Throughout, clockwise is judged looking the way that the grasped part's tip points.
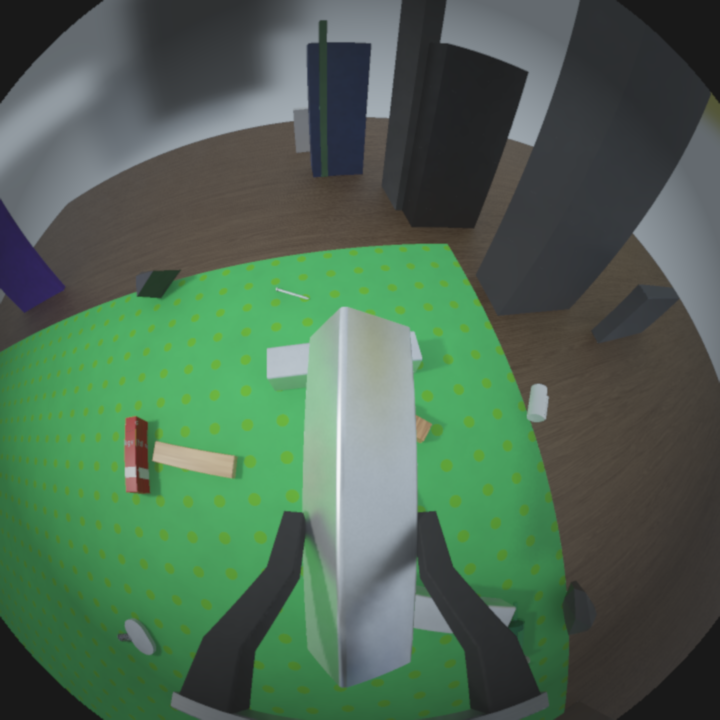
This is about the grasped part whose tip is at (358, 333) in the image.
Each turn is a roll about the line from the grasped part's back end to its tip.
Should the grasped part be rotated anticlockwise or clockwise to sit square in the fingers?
anticlockwise
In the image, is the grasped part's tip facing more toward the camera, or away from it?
away
